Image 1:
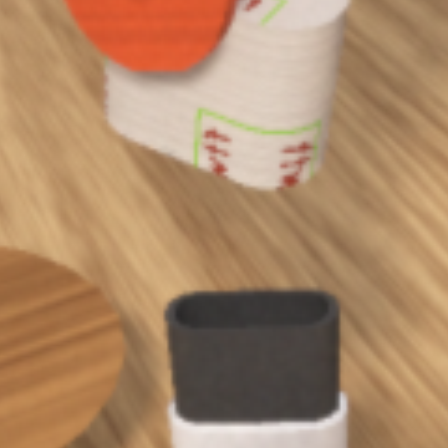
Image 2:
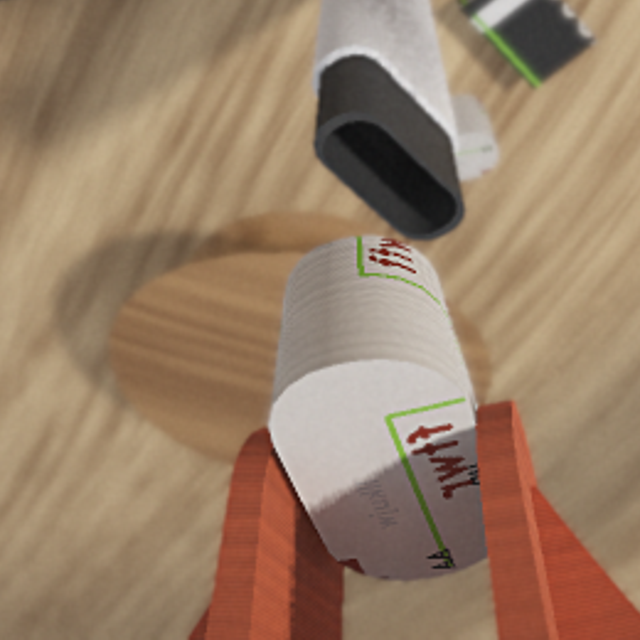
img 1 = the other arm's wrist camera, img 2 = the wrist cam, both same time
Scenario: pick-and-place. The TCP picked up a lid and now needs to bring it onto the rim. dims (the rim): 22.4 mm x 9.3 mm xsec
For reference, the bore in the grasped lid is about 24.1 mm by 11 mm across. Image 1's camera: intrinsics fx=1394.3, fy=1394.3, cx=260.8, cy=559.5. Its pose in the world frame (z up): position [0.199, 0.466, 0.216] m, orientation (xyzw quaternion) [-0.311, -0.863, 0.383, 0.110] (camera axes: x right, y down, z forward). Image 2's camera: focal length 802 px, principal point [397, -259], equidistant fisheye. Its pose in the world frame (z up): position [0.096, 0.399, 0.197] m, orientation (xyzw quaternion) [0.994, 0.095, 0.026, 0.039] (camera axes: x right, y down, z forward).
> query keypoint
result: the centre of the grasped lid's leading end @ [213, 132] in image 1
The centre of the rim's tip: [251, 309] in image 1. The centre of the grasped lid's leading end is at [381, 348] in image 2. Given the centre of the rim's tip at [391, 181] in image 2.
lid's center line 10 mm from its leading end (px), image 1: [219, 57]
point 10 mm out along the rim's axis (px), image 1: [247, 240]
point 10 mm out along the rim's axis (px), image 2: [394, 233]
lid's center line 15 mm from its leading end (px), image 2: [390, 443]
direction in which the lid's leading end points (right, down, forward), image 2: [-0.07, 0.13, 0.99]
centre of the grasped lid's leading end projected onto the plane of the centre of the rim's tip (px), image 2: [376, 219]
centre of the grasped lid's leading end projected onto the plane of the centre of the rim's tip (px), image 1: [225, 288]
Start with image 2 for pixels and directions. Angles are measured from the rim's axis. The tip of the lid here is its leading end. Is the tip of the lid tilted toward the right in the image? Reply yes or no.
no
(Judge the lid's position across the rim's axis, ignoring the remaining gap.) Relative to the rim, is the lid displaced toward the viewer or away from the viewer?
Away from the viewer
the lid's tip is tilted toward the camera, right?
no
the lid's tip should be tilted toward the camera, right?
yes
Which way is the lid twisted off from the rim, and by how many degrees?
Clockwise, 25.1°
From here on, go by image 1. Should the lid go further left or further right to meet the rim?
right
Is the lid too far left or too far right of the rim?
left
